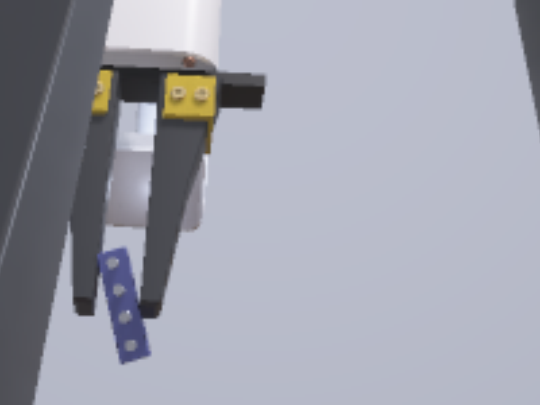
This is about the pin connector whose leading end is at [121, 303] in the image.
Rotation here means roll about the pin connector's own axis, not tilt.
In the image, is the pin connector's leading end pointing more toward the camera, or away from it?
toward

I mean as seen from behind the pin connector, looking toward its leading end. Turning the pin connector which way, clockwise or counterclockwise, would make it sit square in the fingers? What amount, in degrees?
17.7 degrees counterclockwise

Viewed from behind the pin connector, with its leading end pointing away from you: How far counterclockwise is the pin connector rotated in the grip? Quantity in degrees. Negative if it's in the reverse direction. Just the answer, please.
-17.7
